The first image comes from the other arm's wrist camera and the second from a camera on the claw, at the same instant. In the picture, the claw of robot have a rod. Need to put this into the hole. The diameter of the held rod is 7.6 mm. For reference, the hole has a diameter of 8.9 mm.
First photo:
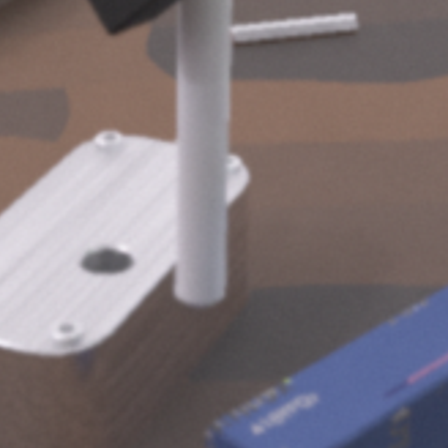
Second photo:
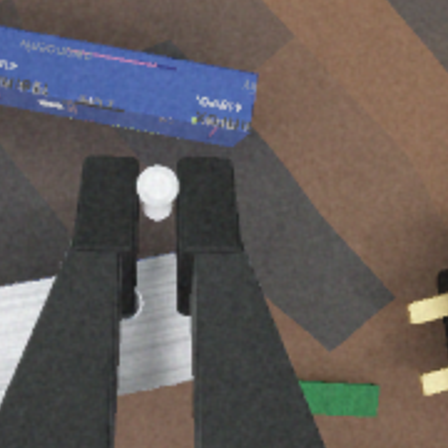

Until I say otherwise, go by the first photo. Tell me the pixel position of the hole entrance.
(107, 259)

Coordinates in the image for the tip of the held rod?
(199, 299)

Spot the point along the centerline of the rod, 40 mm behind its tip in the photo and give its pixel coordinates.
(203, 55)

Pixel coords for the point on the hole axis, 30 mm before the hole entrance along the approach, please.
(98, 97)

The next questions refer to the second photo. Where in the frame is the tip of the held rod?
(157, 205)

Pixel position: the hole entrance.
(123, 303)

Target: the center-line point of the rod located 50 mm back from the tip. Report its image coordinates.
(157, 192)

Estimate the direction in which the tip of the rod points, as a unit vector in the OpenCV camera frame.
[-0.01, 0.22, 0.98]

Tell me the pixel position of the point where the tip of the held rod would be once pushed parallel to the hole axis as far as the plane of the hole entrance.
(155, 207)

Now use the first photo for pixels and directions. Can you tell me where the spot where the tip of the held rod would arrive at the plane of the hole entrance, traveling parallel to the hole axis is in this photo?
(200, 331)

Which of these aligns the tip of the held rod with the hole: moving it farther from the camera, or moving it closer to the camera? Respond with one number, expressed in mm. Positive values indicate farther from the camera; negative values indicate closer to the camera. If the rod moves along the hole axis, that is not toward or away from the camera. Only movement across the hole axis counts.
22.9

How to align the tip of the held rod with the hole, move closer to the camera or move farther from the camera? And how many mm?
Farther, 22.9 mm

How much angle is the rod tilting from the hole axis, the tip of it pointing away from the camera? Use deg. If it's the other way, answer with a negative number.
-4

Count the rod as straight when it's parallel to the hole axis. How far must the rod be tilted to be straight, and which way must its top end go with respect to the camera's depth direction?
4 degrees, top end toward the camera

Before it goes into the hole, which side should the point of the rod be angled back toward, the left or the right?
It should be angled back toward the right.

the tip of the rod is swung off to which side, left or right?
left

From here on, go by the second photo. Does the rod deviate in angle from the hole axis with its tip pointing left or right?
Right

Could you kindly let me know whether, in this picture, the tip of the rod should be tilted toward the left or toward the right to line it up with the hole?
The tip should be tilted toward the left.
